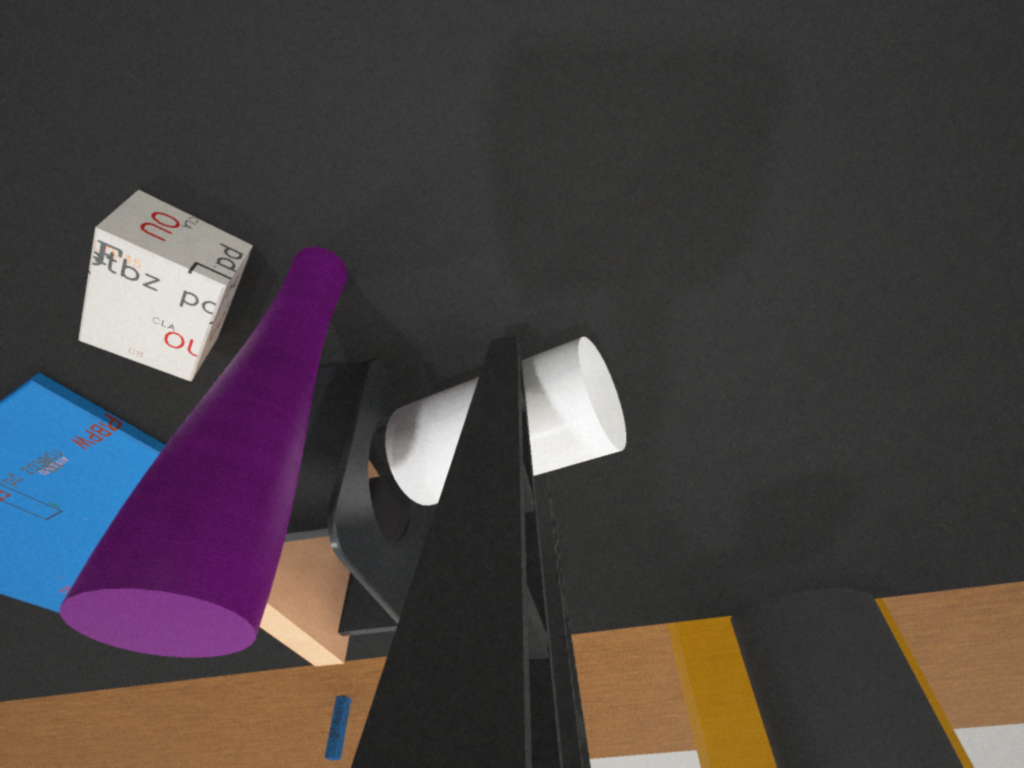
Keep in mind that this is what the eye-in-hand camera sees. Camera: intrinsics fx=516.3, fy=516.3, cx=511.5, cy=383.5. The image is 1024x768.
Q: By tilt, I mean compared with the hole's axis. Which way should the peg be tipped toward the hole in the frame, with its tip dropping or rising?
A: rising
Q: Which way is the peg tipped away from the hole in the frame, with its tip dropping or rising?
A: dropping
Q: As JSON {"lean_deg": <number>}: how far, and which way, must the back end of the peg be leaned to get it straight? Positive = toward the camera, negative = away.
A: {"lean_deg": -17}
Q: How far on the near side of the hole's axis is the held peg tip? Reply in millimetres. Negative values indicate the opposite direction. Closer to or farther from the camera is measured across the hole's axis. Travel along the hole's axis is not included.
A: -4.8
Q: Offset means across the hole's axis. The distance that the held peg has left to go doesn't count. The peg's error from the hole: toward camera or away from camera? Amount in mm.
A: Away from camera, 4.8 mm.
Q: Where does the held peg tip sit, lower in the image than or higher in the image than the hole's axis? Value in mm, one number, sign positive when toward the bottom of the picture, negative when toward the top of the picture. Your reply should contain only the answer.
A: -6.5
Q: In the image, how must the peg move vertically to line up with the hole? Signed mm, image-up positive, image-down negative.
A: -6.5 mm
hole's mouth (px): [395, 481]
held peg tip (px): [419, 454]
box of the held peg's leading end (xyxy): [385, 406, 449, 504]
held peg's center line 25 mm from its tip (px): [493, 429]
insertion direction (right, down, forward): [-0.98, 0.16, 0.12]
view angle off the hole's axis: 69 degrees
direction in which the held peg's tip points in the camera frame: [-0.87, 0.32, 0.38]
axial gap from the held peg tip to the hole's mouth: 6.4 mm
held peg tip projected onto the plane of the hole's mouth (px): [398, 457]
